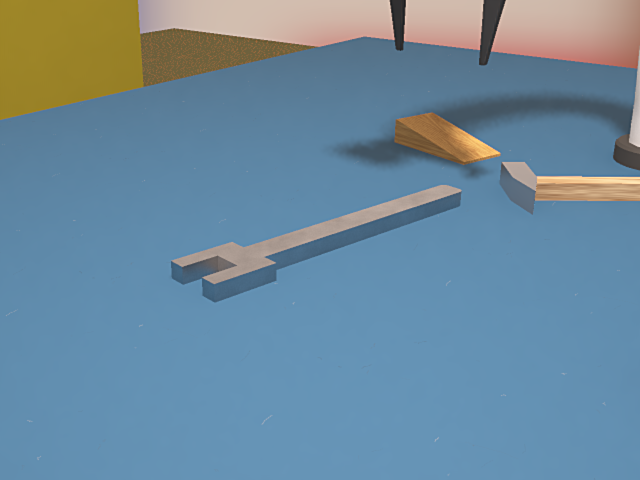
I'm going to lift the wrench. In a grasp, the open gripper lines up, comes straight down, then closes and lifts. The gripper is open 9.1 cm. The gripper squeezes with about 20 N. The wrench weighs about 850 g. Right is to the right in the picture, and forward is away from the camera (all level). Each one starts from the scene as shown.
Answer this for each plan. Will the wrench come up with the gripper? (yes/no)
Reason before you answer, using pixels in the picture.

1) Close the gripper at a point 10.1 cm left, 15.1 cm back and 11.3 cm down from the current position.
Open fingertips: (288, 218) and (368, 249)
Their height above the table: 1.0 cm
Way in: clear.
The fingers overlap it by 0.4 cm from their tips.
Width at the pads: 2.3 cm
Once gripped, the pads press on it head-on.
Weight: about 850 g
Center of mass: (327, 236), 0.2 cm horizontally from the middle of where it's gripped
The pads can hold that.
Answer: yes

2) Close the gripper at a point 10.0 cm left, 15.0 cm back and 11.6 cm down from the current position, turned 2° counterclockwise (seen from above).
Open fingertips: (289, 221) and (371, 252)
Their height above the table: 0.7 cm
Way in: clear.
The fingers overlap it by 0.7 cm from their tips.
Width at the pads: 2.3 cm
Once gripped, the pads press on it head-on.
Weight: about 850 g
Center of mass: (327, 236), 0.2 cm horizontally from the middle of where it's gripped
The pads can hold that.
Answer: yes
